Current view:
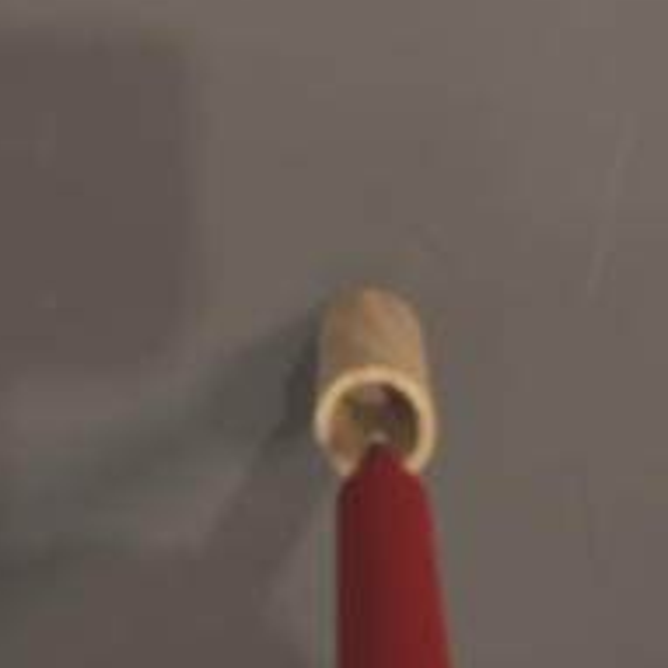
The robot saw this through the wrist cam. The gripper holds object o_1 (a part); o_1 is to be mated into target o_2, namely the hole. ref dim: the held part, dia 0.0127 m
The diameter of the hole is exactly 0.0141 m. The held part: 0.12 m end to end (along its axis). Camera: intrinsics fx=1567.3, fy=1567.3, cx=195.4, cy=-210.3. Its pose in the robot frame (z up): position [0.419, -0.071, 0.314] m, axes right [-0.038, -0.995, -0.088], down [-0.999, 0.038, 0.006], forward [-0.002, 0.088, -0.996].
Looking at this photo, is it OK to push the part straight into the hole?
Yes. It's lined up and straight, so guide it straight in.

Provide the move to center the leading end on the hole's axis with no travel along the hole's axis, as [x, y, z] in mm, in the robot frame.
[-0.3, 0.3, 0.0]

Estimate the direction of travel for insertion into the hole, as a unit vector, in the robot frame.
[0.00, 0.00, -1.00]

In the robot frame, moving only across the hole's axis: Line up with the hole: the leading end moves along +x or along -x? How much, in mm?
0 mm

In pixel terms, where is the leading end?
[377, 436]

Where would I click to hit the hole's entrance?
[375, 426]

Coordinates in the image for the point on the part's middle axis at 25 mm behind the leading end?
[382, 513]

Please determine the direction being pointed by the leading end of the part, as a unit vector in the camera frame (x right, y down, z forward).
[0.09, -0.01, 1.00]

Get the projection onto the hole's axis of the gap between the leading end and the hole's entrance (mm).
4

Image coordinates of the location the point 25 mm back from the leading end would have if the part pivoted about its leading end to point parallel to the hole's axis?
[382, 513]

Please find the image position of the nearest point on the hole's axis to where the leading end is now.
[376, 438]

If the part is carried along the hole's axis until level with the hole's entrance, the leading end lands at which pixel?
[377, 424]

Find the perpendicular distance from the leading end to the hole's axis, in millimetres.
0
